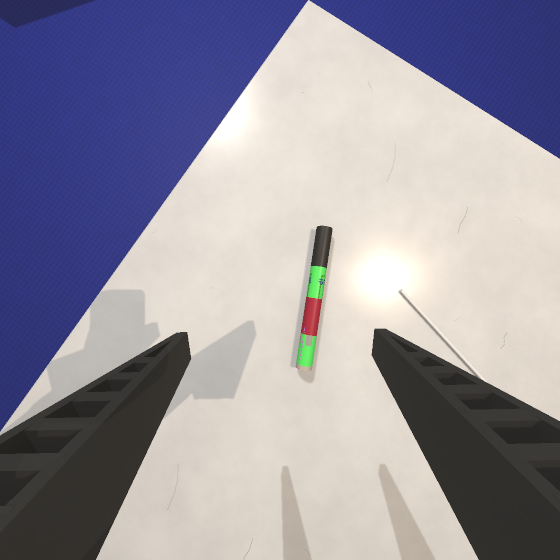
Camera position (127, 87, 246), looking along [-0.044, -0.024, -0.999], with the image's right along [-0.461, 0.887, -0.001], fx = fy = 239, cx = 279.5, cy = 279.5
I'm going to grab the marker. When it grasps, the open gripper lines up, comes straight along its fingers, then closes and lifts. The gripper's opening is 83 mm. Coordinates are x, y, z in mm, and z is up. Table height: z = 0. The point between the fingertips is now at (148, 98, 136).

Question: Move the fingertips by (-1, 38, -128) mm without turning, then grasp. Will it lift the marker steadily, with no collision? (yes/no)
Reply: yes
